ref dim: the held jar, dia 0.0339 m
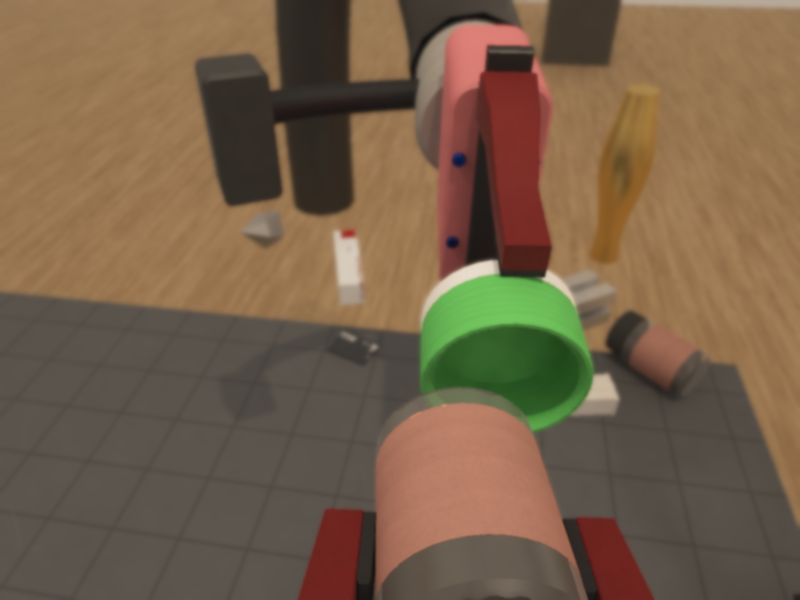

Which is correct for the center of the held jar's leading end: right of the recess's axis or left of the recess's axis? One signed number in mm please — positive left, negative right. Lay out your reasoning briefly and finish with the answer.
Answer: Leading end at (453, 443), recess at (506, 385)
Gap along the axis ≈ 20.9 mm
Pushed straight in, it lands at (450, 372)
Its miss has a component of 54.1 px left
Scale that way ≈ 4.08 px/mm
Offset = 54.1 / 4.08 = 13.3 mm
Answer: 13.3

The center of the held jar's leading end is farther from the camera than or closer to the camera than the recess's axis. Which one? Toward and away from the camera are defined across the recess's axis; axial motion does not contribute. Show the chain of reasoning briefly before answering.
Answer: Leading end at (453, 443), recess at (506, 385)
Gap along the axis ≈ 20.9 mm
Pushed straight in, it lands at (450, 372)
Its miss has a component of 16.8 px closer to the camera
Scale that way ≈ 2.73 px/mm
Offset = 16.8 / 2.73 = 6.2 mm
Answer: closer

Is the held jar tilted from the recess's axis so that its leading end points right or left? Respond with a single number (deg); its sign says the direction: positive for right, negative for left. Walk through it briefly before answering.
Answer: Leading end at (453, 443)
30 mm back along its center line: (472, 563)
If it were straight, that would be at (459, 581)
The difference has a component of 15.7 px right
At about 5.65 px/mm, that's 15.7 / 5.65 = 2.8 mm
Its rear end leans asin(2.8 / 30) = 5° that way, so its leading end points left
Answer: -5

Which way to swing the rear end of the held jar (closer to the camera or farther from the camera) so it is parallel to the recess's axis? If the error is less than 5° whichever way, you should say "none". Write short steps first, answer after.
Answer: If it were straight, the held jar would be seen about 54° from end-on
It's seen about 44° from end-on
Its rear end leans 54 - 44 = 10° closer to the camera, so its leading end points farther from the camera
Answer: farther
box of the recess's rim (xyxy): [433, 332, 580, 430]
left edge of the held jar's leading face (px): (386, 452)
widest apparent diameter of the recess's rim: 148 px
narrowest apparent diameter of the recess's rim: 97 px
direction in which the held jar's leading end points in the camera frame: [-0.03, -0.49, 0.87]
